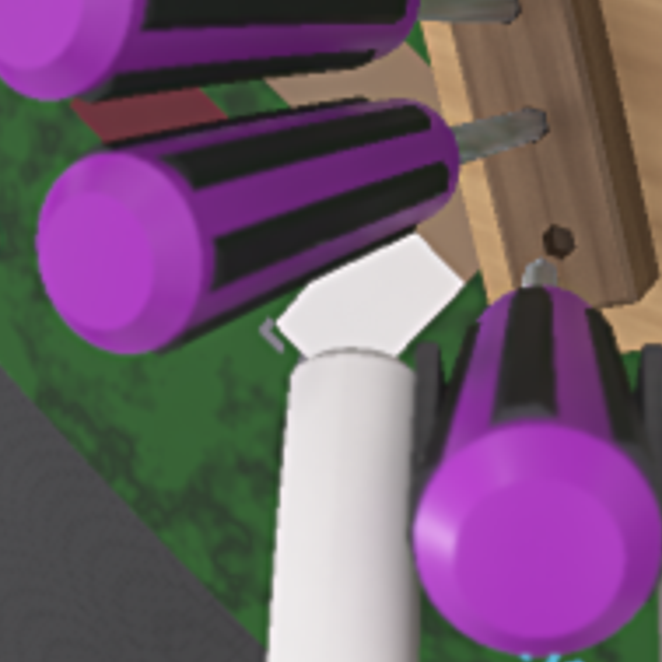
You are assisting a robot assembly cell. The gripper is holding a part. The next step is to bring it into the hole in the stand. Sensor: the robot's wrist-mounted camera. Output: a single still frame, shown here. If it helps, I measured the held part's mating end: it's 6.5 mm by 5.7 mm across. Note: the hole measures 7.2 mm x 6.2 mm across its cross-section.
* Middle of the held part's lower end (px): x=541, y=273
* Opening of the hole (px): x=558, y=242
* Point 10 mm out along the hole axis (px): x=545, y=251
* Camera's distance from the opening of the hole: 23.0 cm
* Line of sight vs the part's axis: 7.9°
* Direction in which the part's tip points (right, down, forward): [-0.02, -0.33, 0.94]
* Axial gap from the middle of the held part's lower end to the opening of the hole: 7.2 mm
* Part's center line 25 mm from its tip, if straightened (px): x=502, y=302
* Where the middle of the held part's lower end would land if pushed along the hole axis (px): x=550, y=266
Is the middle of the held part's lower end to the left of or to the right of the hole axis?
Left
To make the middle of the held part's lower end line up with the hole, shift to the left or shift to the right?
Right
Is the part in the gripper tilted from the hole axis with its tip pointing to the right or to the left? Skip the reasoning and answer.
Left
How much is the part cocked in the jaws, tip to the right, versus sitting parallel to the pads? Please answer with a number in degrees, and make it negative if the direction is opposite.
0.0
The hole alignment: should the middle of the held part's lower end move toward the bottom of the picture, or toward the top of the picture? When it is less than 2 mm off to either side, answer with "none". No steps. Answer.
Up
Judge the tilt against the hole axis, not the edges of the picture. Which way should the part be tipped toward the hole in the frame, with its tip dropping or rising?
rising
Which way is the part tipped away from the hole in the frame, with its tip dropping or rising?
dropping
